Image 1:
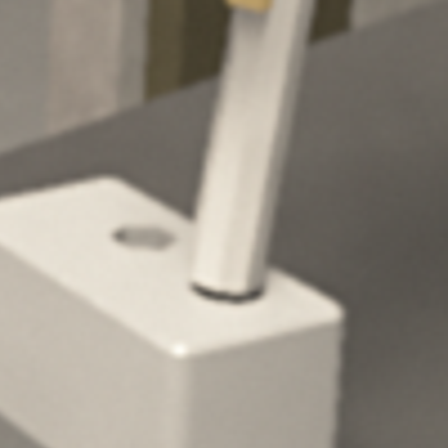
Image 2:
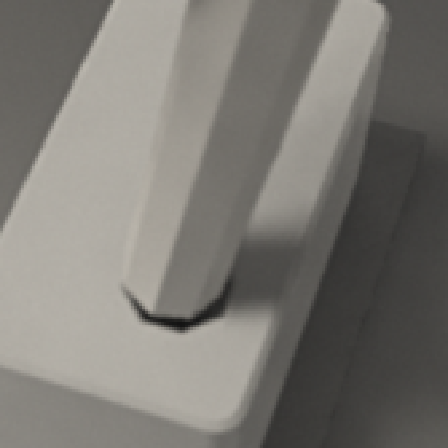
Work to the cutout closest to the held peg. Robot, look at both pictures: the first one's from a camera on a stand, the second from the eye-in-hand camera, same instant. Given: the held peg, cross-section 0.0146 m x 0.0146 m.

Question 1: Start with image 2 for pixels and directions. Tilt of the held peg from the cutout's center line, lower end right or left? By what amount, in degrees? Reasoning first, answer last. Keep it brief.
Lower end at (171, 273)
50 mm back along its center line: (243, 56)
If it were straight, that would be at (170, 40)
The difference has a component of 72.8 px right
At about 8.66 px/mm, that's 72.8 / 8.66 = 8.4 mm
Its top leans asin(8.4 / 50) = 10° that way, so its lower end points left
Answer: left, 10°
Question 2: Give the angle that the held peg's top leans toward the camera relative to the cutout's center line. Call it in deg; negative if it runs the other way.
2
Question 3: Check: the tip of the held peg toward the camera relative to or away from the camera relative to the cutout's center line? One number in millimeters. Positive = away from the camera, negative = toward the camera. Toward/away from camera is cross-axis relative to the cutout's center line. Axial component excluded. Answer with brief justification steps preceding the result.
Image 2: lower end at (171, 273), cutout at (179, 284)
Image 1: lower end at (222, 281), cutout at (228, 287)
Let g be the gap along the axis, d the offset away from image 2's camera, and s the offset to the right in image 2
s ≈ -1.2 mm
In image 2 it looks 1.6 mm out along the axis: 0.53 g + 0.85 d = 1.6
In image 1 it looks 1.2 mm out along the axis: 0.91 g + 0.21 d + 0.35 s = 1.2
Solving: g = 1.6 mm, d = 0.9 mm
Answer: 0.9
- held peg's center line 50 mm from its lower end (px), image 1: (263, 62)
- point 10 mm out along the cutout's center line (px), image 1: (231, 245)
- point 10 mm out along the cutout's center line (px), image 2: (179, 247)
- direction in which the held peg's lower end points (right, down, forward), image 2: [-0.15, 0.38, 0.91]
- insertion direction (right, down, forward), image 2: [0.02, 0.42, 0.91]
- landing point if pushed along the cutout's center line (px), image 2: (171, 278)
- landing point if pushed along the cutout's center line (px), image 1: (221, 287)
